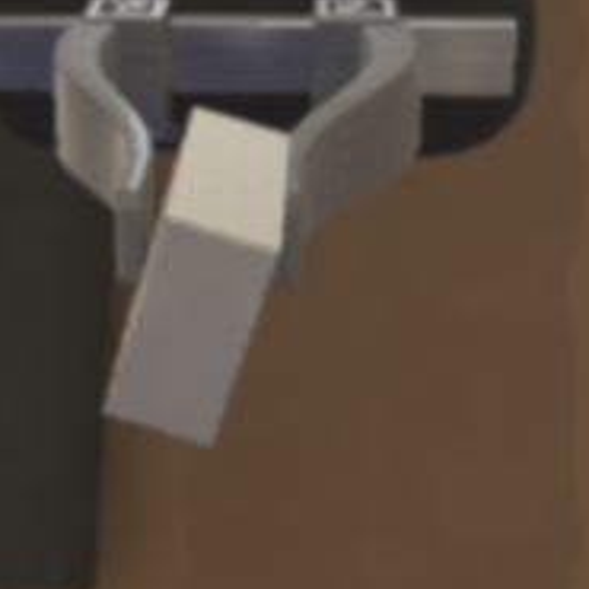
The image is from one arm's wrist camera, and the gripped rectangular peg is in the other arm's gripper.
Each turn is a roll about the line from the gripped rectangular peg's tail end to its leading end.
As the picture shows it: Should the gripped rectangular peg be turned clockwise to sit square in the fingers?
No
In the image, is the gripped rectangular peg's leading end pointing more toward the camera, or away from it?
Toward
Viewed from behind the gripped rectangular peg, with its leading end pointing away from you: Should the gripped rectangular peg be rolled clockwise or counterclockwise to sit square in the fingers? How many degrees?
Clockwise, 17 degrees
